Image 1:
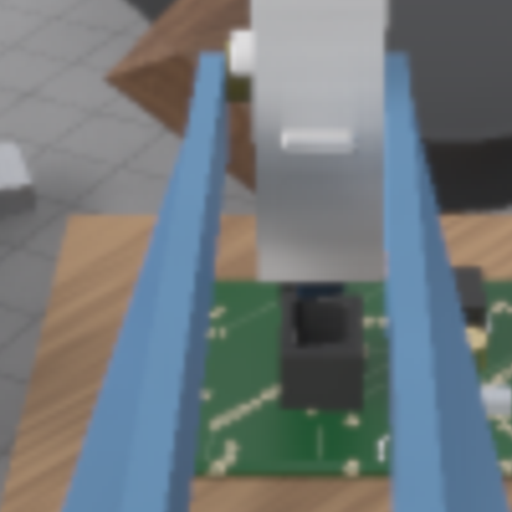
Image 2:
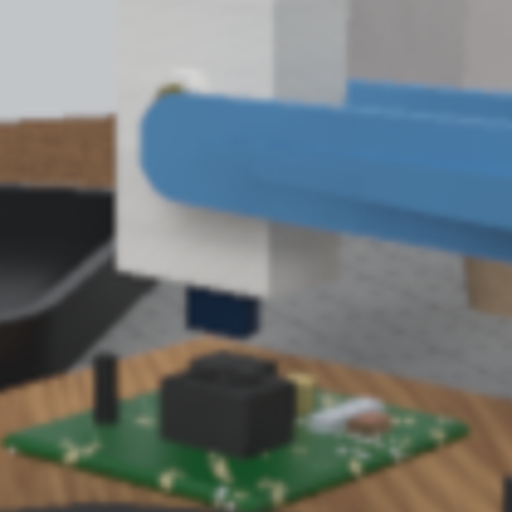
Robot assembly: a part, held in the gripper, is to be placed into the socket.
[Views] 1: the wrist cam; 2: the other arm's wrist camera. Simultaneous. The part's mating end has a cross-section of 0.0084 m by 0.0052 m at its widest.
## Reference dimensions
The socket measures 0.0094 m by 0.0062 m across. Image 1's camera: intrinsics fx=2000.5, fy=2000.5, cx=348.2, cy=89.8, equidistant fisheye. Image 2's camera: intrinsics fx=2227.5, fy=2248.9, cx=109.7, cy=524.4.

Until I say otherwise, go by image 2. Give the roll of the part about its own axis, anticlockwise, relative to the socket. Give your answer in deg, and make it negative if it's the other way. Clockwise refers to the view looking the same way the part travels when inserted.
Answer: 0
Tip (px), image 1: (321, 279)
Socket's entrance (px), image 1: (322, 321)
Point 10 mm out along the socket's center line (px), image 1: (321, 240)
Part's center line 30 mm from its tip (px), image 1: (320, 19)
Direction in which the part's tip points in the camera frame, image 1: [0.00, 0.89, 0.45]
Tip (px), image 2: (226, 331)
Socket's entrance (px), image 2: (228, 377)
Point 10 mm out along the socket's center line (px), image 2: (229, 286)
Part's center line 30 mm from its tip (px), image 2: (231, 49)
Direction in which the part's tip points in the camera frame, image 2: [0.00, 0.95, 0.32]
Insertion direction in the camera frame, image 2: [0.00, 0.95, 0.32]
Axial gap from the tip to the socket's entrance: 5.1 mm
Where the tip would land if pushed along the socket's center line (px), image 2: (225, 376)
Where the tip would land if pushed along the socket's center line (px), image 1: (322, 320)
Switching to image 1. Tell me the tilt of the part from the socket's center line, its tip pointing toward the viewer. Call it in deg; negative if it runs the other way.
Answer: 0
